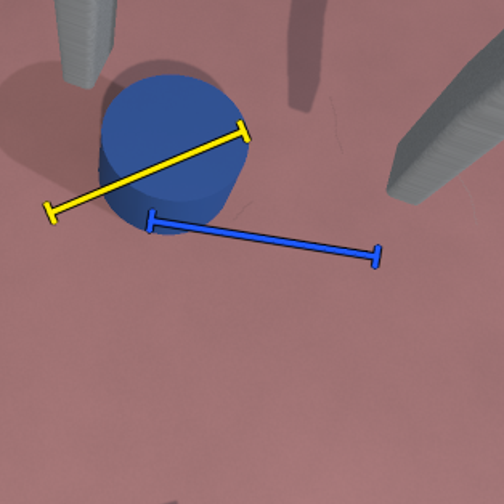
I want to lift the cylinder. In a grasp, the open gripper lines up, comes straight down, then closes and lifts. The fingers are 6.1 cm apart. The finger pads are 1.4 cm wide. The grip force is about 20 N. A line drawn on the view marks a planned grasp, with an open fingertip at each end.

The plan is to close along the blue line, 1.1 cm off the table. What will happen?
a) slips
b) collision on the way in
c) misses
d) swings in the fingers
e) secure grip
b
